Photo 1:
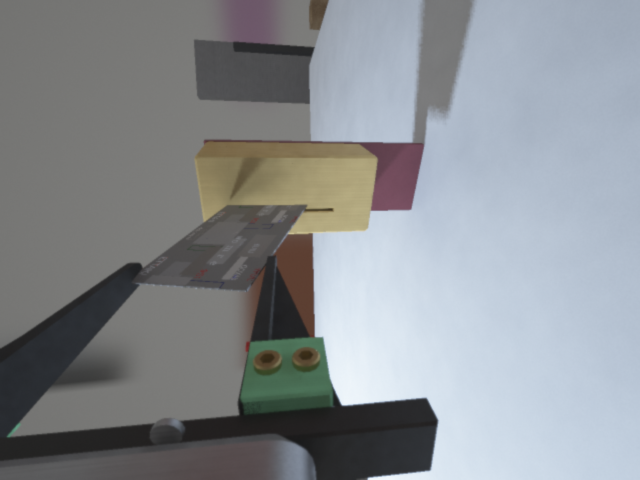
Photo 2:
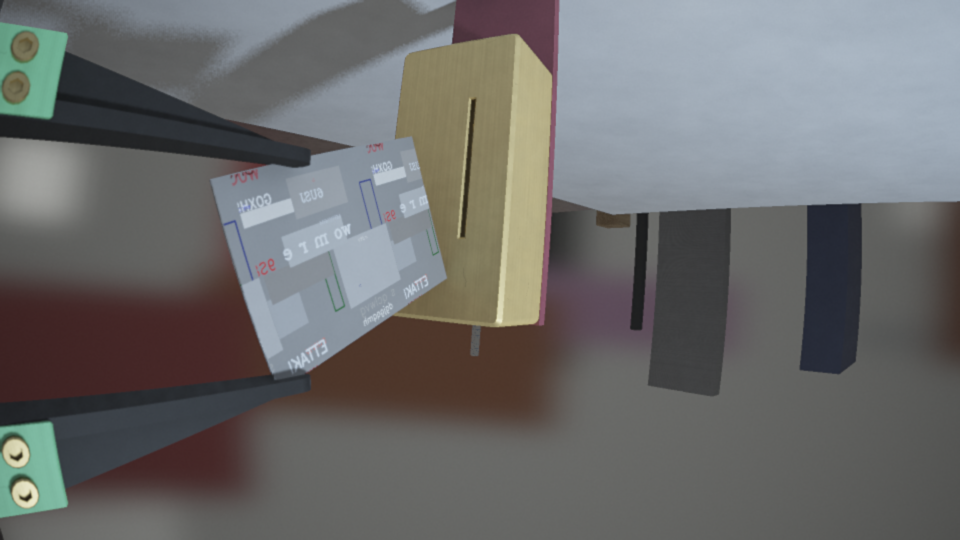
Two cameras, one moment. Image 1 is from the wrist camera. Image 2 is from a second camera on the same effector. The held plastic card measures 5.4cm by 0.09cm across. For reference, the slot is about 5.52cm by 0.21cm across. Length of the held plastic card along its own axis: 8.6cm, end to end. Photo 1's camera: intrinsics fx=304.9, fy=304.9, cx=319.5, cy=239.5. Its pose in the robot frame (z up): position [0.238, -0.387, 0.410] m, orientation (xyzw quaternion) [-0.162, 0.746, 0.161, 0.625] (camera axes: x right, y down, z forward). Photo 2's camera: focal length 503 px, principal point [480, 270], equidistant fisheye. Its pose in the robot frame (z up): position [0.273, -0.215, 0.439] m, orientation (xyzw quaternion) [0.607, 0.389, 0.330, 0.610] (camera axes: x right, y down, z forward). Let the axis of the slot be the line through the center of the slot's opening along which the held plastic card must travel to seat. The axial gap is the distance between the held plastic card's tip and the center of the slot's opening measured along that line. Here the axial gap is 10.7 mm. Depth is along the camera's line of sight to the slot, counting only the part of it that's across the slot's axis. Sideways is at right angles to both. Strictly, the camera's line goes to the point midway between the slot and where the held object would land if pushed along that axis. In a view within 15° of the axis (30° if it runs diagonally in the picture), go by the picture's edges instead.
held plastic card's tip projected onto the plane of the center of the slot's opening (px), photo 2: [443, 213]
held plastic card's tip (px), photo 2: [428, 208]
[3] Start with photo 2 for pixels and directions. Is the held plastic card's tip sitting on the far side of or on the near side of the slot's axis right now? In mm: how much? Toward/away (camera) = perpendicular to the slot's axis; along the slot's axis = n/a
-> 1.4 mm to the far side
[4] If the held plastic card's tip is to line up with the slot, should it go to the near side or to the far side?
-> near side
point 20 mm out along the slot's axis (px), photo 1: [296, 223]
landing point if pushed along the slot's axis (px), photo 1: [265, 199]
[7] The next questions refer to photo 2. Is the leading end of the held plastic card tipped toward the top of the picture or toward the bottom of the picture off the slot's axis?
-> up
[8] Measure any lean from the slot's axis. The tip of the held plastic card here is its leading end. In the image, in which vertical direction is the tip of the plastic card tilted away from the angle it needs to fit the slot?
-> Up
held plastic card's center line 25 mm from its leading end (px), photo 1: [249, 221]
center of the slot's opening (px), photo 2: [467, 165]
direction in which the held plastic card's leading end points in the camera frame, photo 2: [0.44, -0.32, 0.84]
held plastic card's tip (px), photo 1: [266, 205]
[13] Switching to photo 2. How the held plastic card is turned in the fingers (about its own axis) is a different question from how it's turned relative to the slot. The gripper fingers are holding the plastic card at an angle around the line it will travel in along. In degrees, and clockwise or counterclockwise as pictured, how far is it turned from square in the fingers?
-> 5 degrees, counterclockwise
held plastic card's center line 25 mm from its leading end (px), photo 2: [388, 225]
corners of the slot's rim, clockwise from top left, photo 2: [470, 99], [475, 99], [464, 236], [459, 236]
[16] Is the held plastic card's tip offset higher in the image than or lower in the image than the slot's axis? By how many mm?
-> 20.3 mm lower
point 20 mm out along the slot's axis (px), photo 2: [440, 151]
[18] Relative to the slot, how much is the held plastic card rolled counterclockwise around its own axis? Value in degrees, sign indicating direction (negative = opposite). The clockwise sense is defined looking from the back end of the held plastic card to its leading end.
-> 8
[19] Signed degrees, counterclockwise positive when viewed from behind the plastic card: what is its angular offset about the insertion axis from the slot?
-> +8
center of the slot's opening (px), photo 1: [293, 210]
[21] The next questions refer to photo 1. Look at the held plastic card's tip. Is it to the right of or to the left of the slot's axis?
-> left
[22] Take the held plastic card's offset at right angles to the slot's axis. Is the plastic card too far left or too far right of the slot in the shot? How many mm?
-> Left, 17.3 mm
